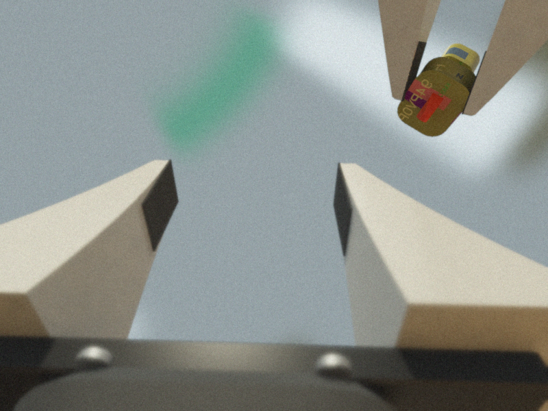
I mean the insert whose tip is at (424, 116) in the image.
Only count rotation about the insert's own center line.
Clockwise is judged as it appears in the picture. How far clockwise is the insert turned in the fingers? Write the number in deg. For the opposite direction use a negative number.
20
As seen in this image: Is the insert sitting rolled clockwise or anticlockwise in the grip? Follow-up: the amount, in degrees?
clockwise, 20 degrees
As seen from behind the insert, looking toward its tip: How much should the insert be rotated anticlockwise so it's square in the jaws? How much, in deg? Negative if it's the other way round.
-20
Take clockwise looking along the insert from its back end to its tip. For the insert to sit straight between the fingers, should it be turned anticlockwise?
no
